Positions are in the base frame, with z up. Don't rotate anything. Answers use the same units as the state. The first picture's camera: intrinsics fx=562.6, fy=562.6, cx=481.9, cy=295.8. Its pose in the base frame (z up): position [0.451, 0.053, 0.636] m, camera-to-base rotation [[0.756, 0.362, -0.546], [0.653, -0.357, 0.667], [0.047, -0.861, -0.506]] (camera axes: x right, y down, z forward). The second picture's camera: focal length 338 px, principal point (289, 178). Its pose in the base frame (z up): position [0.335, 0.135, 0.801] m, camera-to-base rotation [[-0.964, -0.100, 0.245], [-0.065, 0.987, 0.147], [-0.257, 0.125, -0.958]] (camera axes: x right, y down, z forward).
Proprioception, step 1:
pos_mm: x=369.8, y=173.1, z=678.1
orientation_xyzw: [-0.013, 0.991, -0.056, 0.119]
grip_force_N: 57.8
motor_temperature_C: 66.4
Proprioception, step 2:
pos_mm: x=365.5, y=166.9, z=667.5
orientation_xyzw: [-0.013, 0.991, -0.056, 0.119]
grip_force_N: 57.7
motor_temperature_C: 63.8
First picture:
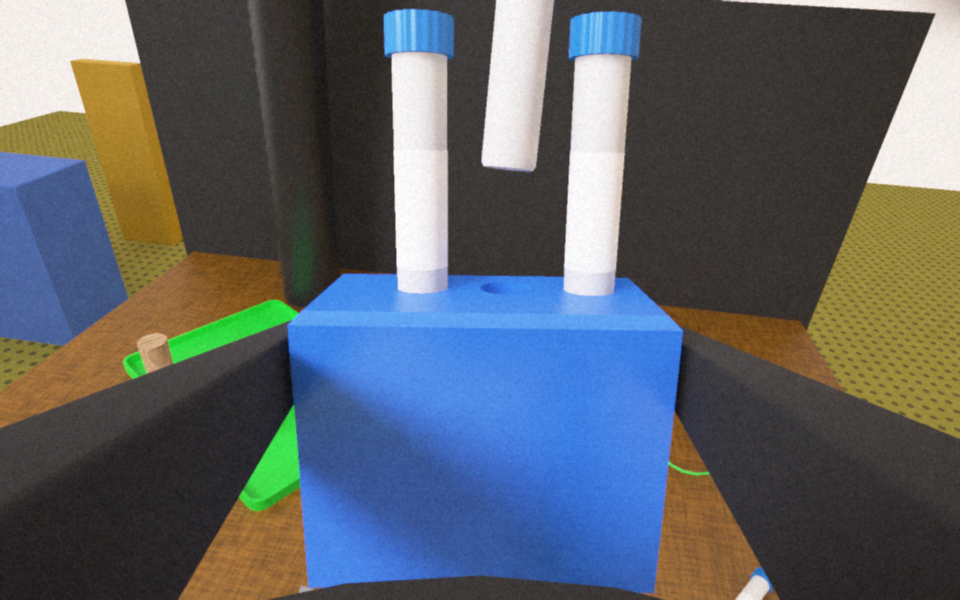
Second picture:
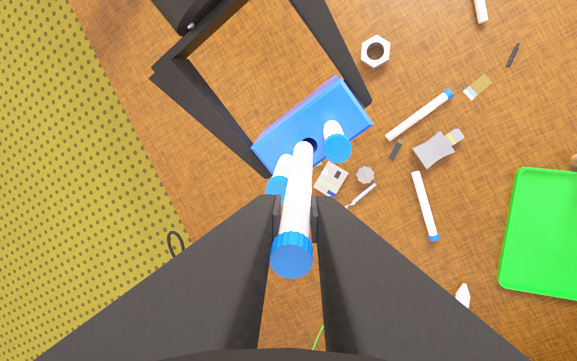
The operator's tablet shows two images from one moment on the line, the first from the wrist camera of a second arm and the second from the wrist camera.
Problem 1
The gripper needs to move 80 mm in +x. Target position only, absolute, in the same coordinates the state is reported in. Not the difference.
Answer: x=445.5, y=166.9, z=667.5

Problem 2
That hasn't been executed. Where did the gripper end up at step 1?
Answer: x=369.8, y=173.1, z=678.1

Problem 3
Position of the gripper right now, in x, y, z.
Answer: x=365.5, y=166.9, z=667.5

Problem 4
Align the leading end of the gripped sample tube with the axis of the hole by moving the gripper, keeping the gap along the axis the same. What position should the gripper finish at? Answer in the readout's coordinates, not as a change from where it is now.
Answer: x=362.6, y=170.8, z=666.2

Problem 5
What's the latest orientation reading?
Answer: [-0.013, 0.991, -0.056, 0.119]
